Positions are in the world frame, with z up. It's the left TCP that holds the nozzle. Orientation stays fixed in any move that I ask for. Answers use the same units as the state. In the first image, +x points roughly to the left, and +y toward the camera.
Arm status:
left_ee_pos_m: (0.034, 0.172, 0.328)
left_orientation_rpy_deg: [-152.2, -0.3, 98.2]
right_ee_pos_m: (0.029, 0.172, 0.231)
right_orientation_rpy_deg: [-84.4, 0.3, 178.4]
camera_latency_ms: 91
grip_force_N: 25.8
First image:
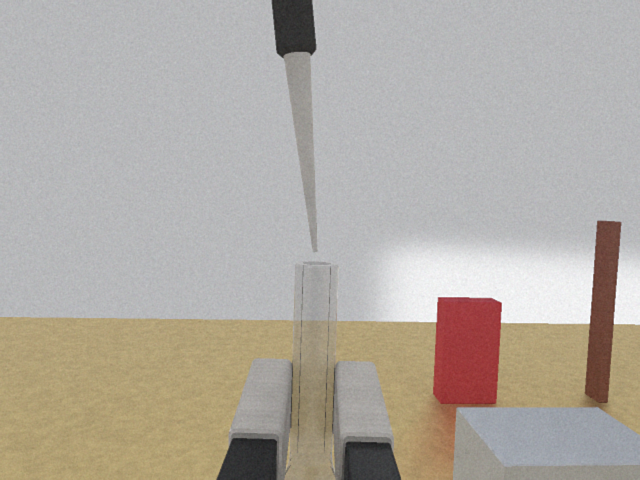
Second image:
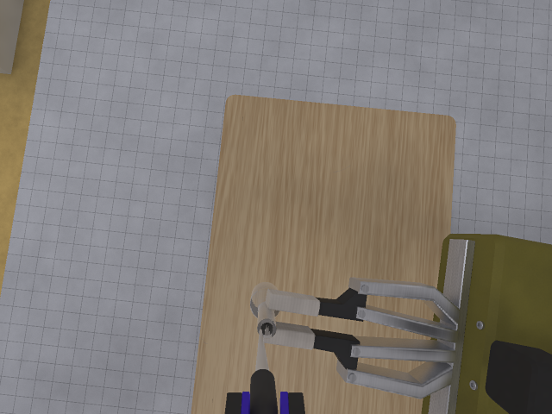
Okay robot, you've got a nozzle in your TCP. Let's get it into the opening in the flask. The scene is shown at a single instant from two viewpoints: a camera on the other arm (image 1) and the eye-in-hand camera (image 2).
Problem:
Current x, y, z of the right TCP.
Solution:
(0.029, 0.172, 0.231)
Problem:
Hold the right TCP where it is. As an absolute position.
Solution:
(0.029, 0.172, 0.231)
